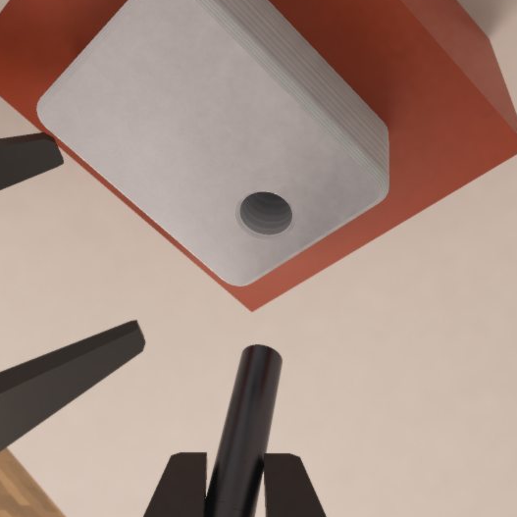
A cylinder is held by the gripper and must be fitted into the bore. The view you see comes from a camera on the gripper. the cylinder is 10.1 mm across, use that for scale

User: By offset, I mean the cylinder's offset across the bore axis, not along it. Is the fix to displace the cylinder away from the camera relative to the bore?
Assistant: No
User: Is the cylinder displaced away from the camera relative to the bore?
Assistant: Yes
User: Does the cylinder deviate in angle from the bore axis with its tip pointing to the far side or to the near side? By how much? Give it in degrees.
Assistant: 1° to the near side
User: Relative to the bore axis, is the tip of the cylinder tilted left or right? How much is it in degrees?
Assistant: 1° right
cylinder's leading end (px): (261, 358)
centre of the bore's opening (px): (265, 216)
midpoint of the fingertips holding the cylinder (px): (235, 459)
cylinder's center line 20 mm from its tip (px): (246, 431)
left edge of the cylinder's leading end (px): (241, 353)
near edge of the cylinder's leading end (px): (265, 345)
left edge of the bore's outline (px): (239, 210)
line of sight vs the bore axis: 38°
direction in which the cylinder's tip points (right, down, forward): [0.21, -0.56, 0.80]
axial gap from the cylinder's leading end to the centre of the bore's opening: 8.4 mm
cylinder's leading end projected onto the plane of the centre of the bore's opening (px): (266, 333)
